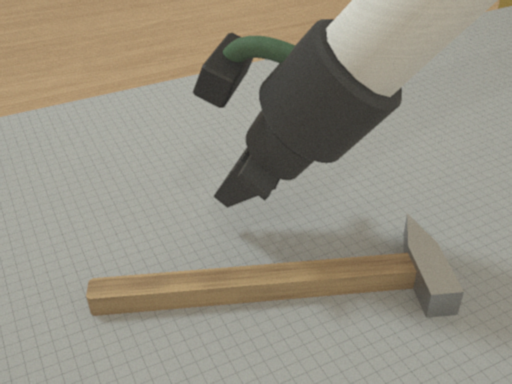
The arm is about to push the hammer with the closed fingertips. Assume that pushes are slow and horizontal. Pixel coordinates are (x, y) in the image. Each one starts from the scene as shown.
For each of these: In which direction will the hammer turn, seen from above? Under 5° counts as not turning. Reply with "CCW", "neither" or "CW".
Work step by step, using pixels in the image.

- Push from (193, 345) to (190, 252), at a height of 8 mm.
Center of mass: (401, 271)
Looking along the push, its line passes 147 mm left of the center of mass.
Pushing on the left turns it clockwise.
Answer: CW

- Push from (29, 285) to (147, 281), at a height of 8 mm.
Center of mass: (401, 271)
The line of the push goes through the center of mass.
That leaves almost no lever to turn it.
Answer: neither

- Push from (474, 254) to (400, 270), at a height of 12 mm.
Center of mass: (401, 271)
The line of the push goes through the center of mass.
That leaves almost no lever to turn it.
Answer: neither
